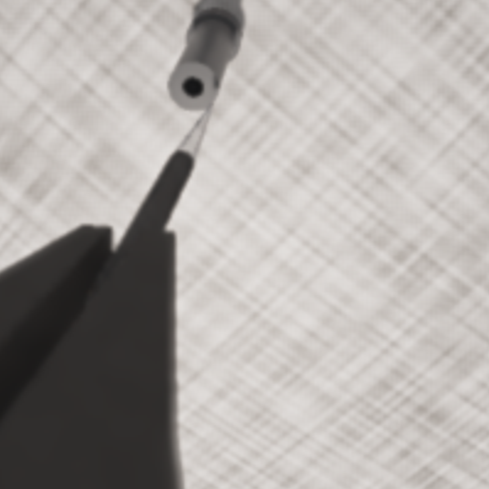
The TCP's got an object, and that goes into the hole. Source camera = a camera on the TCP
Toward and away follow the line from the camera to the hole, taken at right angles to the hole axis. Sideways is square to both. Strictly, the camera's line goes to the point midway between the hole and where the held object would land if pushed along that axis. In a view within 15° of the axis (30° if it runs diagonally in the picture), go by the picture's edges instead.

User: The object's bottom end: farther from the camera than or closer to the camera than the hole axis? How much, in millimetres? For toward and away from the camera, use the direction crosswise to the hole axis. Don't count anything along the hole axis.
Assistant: 1.0 mm farther
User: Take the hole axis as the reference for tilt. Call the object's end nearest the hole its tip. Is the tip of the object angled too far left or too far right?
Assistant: Too far right
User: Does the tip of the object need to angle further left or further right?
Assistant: Further left
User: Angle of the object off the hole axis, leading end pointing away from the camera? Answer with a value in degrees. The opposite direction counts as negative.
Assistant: 3.7
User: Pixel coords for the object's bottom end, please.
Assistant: [211, 105]
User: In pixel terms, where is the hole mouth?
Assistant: [193, 87]
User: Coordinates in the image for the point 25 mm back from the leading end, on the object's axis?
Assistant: [197, 132]
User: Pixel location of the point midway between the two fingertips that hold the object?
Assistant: [130, 237]
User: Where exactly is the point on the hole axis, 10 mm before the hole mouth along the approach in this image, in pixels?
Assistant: [188, 99]
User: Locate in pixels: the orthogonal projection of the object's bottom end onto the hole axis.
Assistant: [190, 93]
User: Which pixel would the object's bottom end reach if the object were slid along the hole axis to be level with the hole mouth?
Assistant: [213, 98]
